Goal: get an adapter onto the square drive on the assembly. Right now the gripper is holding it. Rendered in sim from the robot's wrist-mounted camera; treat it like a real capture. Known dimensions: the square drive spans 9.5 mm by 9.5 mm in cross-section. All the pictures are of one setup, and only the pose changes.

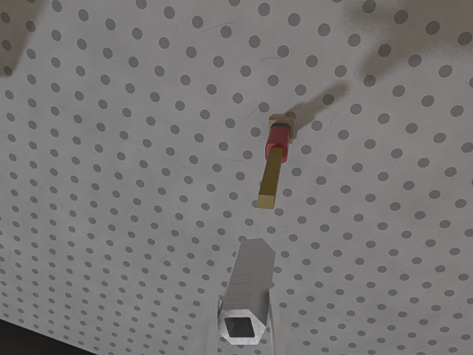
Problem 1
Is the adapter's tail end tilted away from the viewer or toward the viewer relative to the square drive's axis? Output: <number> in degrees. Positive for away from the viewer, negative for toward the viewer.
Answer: -3.7

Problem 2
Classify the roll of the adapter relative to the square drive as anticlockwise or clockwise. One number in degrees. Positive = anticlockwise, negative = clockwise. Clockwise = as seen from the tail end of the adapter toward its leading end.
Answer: 11.6
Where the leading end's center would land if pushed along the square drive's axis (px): (266,202)

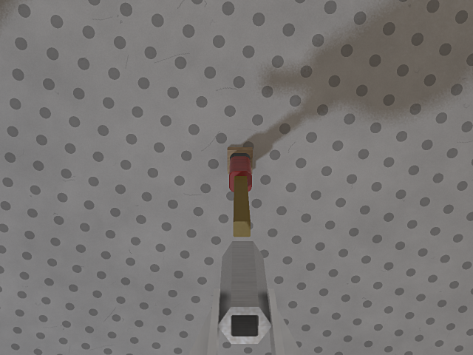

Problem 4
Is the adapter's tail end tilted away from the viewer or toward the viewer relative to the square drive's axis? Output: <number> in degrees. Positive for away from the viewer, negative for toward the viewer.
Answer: 0.0

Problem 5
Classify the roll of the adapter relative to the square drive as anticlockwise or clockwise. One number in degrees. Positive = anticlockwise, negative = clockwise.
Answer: 0.0
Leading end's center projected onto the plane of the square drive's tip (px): (241,229)

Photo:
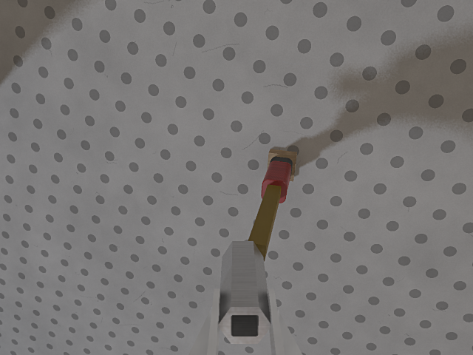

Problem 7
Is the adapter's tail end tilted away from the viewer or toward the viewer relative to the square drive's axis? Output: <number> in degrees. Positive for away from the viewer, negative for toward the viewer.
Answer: -5.3

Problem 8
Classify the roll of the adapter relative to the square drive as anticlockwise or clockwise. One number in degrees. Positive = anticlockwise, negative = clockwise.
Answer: 3.1
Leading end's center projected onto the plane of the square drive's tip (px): (244,250)

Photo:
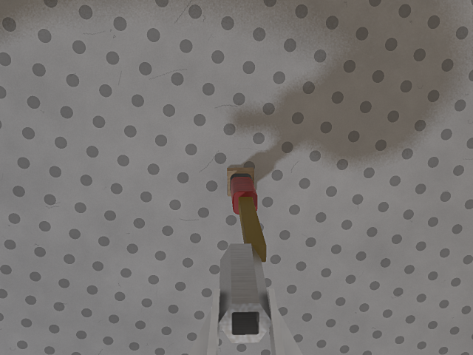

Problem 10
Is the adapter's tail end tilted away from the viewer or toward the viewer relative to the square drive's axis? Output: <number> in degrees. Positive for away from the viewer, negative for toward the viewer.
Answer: 1.2

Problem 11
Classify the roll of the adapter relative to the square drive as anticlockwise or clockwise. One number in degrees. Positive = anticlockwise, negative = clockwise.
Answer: 0.0
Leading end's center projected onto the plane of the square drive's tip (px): (240,257)

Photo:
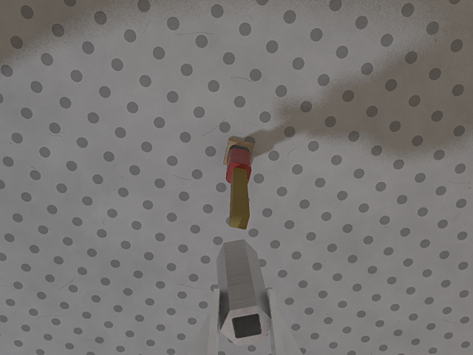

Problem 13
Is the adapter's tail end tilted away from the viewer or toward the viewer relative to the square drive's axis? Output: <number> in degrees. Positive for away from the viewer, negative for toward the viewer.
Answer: 0.9

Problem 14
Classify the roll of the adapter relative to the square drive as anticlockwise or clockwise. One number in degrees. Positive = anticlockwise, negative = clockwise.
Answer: 21.7
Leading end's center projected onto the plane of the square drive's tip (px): (236,232)

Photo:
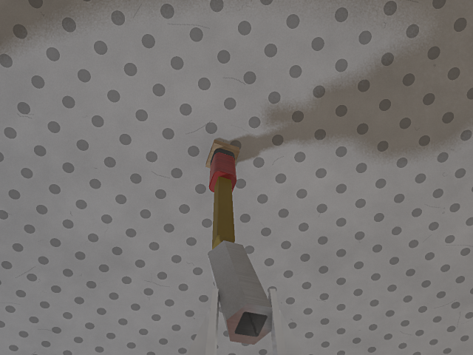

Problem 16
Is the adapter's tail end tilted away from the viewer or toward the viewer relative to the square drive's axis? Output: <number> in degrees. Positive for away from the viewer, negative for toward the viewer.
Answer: -4.2

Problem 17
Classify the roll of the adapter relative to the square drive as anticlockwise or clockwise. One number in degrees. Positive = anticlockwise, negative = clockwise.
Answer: -2.7
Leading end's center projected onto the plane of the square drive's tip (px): (226,245)

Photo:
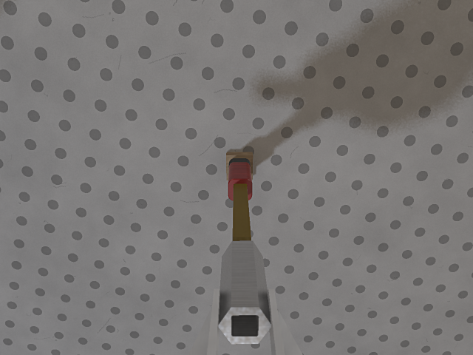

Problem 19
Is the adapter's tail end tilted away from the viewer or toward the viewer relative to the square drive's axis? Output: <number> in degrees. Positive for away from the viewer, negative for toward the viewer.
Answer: 0.2

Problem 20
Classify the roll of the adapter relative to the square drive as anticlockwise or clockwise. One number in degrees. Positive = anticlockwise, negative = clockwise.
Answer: 0.0
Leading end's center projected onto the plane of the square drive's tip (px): (242,244)

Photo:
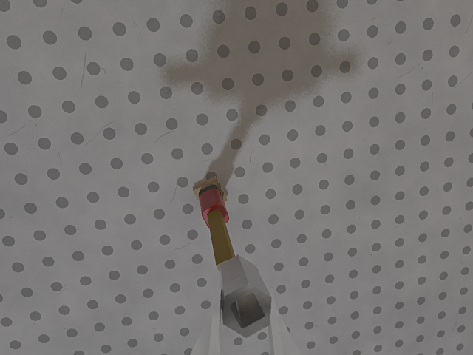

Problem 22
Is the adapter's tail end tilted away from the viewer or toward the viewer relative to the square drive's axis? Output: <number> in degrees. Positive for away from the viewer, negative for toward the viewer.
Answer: -15.6

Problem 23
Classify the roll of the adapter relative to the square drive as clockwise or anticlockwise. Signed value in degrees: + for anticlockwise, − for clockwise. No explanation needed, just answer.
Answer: 0.0
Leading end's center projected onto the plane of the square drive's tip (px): (233,261)
